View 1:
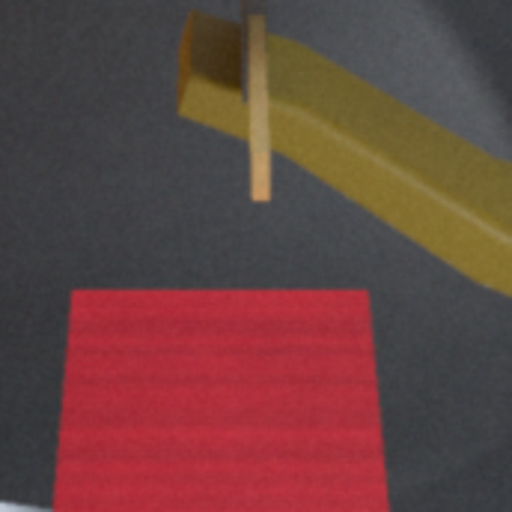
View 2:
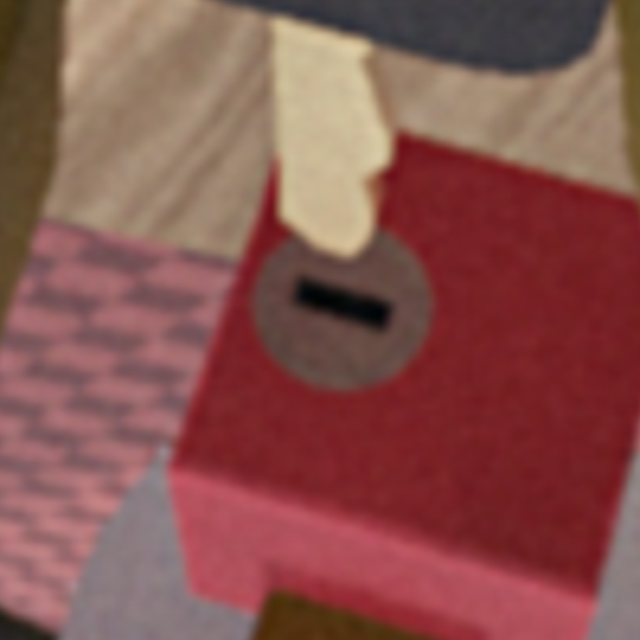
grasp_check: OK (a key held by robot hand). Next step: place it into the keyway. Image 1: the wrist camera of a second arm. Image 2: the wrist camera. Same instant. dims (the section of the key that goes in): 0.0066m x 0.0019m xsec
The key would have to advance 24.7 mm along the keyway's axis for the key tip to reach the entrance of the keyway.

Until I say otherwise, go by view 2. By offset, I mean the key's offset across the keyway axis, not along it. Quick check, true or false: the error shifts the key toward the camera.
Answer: True

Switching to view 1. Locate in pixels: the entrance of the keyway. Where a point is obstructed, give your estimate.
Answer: (219, 342)

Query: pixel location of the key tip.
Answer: (260, 193)

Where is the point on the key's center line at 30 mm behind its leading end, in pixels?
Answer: (255, 37)

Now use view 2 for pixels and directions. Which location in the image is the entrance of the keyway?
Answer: (342, 304)

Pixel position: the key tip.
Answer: (340, 236)

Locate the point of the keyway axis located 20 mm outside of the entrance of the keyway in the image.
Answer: (342, 190)

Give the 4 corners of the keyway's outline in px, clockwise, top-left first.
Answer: (299, 274), (395, 302), (385, 334), (289, 305)

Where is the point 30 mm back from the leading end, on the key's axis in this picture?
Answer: (339, 9)

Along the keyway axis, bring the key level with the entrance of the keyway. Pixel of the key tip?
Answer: (339, 373)

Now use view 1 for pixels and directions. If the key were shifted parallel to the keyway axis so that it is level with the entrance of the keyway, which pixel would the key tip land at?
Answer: (265, 351)
